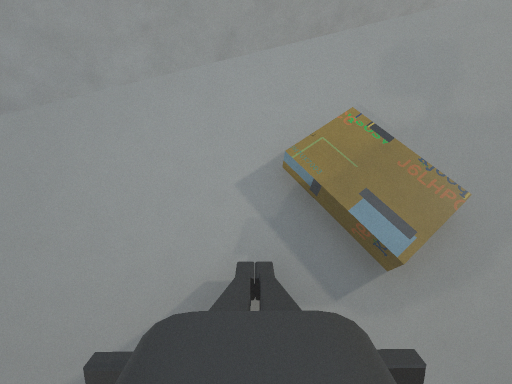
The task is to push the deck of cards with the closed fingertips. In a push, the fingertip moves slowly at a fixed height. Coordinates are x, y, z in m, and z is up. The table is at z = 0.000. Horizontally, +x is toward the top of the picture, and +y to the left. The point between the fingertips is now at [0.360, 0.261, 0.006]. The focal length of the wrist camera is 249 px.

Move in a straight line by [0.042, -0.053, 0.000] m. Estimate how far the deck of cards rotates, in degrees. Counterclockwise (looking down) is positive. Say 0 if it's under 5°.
0
